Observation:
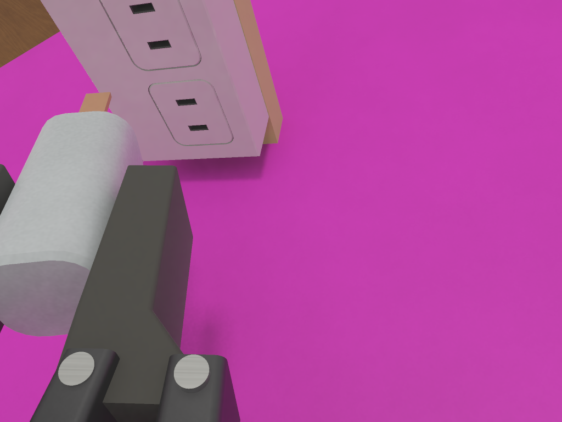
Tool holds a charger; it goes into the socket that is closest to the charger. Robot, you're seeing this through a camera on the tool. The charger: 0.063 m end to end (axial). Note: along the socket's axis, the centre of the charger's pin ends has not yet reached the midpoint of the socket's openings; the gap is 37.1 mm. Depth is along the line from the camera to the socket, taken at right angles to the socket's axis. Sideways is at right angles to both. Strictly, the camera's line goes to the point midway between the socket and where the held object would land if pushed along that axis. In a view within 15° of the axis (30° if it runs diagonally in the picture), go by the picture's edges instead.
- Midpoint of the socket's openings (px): (151, 27)
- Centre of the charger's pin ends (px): (105, 115)
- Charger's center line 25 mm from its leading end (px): (89, 170)
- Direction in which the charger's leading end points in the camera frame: [-0.11, -0.66, 0.74]
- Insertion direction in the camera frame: [0.15, -0.80, 0.58]
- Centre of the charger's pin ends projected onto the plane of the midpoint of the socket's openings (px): (147, 36)
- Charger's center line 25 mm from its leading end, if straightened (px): (69, 185)
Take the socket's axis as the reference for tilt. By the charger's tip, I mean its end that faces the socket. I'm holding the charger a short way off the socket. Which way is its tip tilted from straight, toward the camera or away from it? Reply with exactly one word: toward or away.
away
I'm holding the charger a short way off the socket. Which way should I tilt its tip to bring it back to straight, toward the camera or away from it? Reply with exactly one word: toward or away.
toward
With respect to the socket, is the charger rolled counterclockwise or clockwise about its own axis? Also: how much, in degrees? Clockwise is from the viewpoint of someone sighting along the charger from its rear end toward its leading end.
10.8 deg clockwise
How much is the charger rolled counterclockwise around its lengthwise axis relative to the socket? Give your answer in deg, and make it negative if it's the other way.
-10.8
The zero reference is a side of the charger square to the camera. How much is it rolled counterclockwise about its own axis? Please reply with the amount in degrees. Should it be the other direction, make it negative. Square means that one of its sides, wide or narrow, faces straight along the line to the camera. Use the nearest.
28.5
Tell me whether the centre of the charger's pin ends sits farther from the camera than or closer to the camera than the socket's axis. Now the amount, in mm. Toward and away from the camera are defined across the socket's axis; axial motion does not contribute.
4 mm farther
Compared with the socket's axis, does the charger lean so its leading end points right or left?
Left
